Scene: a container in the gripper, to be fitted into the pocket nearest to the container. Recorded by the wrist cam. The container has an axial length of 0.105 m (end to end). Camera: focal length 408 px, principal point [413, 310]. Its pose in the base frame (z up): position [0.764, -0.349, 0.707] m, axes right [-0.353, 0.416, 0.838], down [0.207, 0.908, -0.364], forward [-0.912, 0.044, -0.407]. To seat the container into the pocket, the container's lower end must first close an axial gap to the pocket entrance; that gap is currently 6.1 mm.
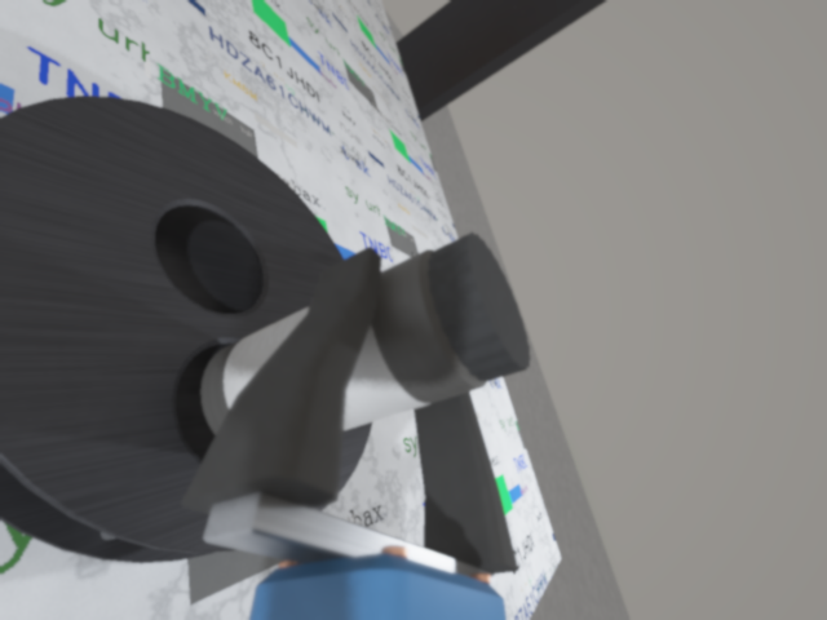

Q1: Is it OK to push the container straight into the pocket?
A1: Yes. It's lined up and straight, so slide it straight in.
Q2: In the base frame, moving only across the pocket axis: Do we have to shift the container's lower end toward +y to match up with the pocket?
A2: Yes
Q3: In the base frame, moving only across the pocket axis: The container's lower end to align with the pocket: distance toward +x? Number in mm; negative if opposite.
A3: -1
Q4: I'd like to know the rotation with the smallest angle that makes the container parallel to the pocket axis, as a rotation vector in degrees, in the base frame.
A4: [0, 0, 0]
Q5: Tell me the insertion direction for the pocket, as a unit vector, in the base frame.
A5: [0.00, 0.00, -1.00]
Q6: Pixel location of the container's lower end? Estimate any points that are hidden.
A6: [250, 398]
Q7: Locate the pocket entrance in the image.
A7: [242, 404]
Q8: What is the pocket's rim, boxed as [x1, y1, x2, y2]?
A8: [178, 342, 291, 472]
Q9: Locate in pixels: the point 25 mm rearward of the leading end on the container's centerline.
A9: [297, 379]
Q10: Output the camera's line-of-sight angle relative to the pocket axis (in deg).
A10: 41 degrees
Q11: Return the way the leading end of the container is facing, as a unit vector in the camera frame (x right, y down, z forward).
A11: [-0.84, 0.36, 0.40]
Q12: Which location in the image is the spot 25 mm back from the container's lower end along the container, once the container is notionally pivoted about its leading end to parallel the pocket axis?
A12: [296, 379]
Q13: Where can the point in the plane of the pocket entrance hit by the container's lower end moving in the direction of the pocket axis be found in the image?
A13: [239, 402]
